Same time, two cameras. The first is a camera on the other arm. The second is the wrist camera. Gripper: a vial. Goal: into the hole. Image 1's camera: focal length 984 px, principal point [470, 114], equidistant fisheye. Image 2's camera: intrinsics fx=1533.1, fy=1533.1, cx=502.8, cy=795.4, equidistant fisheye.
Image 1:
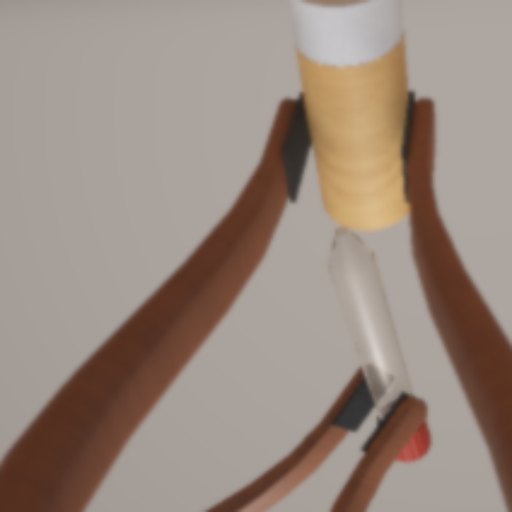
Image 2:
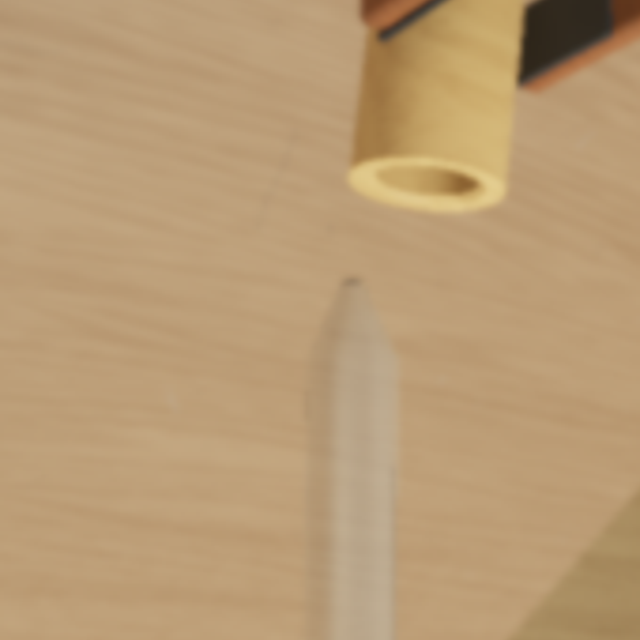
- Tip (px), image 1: [341, 230]
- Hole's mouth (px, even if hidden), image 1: [369, 194]
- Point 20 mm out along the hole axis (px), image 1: [379, 268]
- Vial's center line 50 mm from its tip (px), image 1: [389, 384]
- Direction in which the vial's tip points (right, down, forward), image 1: [-0.11, -0.75, -0.65]
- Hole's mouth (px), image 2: [426, 185]
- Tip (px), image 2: [353, 281]
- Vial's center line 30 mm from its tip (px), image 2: [350, 580]
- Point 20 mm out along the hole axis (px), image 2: [407, 371]
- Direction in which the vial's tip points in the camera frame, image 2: [0.00, -1.00, -0.10]
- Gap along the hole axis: 12 mm
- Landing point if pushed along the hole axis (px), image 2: [365, 173]
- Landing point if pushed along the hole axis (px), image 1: [334, 185]

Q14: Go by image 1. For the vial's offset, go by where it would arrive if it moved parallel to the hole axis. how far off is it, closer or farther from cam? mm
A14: farther, 3 mm

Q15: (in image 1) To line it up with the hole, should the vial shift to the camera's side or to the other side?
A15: the camera's side

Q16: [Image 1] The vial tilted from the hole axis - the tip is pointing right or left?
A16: Left

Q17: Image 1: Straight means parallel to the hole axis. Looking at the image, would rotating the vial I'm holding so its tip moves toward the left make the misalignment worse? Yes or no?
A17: Yes

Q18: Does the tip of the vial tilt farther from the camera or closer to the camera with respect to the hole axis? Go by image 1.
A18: Farther

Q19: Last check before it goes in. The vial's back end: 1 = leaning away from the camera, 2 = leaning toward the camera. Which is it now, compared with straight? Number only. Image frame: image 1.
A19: 2

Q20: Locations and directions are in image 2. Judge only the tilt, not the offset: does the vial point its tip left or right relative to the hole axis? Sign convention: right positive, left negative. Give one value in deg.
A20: -5

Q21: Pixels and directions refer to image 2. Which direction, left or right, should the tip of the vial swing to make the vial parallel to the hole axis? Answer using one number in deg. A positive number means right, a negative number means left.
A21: 5
